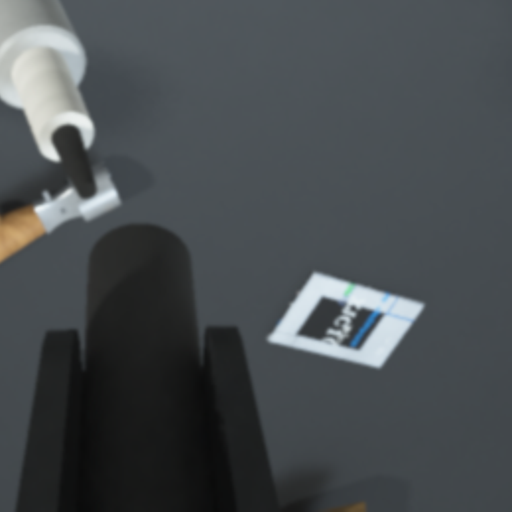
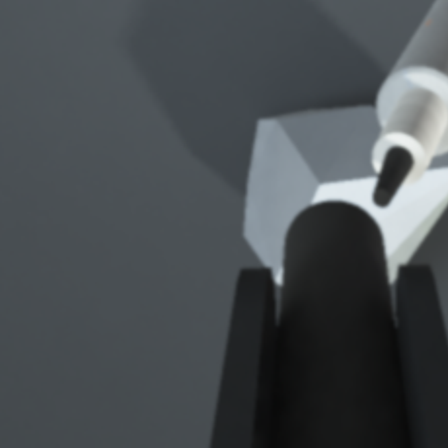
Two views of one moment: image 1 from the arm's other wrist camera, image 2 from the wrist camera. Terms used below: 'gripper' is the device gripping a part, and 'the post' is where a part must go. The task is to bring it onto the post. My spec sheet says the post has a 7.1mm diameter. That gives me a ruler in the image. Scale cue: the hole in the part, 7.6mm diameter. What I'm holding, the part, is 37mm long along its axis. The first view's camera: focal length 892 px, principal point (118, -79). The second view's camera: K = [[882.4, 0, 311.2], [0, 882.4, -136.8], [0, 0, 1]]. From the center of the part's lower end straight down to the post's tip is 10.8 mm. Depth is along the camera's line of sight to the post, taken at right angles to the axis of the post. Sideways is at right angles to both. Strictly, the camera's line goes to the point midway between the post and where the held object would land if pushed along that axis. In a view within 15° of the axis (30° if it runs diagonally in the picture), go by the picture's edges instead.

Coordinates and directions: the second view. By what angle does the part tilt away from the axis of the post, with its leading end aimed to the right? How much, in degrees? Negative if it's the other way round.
-15
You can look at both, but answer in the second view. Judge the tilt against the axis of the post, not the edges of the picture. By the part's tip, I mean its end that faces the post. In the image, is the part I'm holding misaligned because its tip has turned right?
No
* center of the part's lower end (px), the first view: (139, 262)
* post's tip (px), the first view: (87, 191)
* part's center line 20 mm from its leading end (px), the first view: (145, 462)
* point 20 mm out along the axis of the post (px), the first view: (148, 343)
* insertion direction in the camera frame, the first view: [-0.28, -0.36, 0.89]
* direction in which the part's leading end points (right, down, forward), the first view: [0.00, -0.36, 0.93]
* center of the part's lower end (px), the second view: (334, 245)
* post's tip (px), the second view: (381, 198)
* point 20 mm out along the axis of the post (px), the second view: (330, 308)
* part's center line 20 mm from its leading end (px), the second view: (338, 397)
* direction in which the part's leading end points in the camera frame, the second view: [0.01, -0.13, 0.99]
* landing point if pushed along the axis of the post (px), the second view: (361, 193)
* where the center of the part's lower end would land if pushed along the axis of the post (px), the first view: (108, 189)
